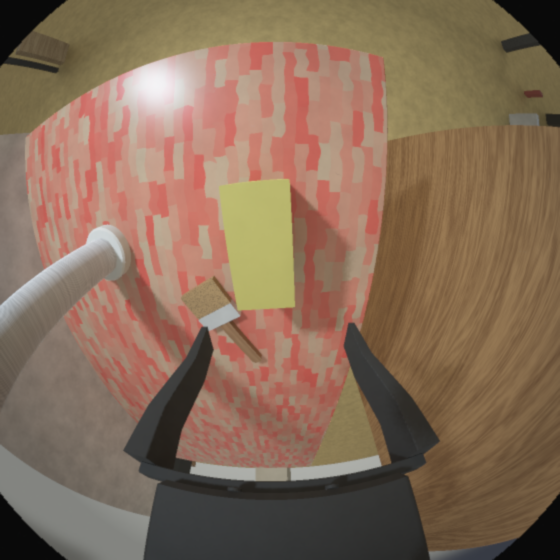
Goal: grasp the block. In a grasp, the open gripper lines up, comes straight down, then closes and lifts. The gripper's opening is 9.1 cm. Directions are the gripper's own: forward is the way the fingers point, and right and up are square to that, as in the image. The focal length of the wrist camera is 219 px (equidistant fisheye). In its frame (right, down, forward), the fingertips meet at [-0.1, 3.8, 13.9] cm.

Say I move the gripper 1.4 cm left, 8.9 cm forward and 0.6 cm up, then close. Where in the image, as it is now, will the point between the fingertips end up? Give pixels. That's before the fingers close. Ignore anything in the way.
[262, 273]

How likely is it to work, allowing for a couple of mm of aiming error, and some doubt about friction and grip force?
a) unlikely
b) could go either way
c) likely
c

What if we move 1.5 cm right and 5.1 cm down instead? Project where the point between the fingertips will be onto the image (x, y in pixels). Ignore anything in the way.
[298, 383]

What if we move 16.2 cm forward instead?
[276, 253]

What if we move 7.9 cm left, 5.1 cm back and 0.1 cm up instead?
[138, 391]

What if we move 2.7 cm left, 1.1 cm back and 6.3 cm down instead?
[247, 402]

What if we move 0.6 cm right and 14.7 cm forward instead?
[281, 257]

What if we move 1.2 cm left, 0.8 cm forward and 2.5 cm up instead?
[258, 300]

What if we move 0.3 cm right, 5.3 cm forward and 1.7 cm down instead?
[280, 313]

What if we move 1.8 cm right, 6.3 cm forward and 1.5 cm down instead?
[296, 304]
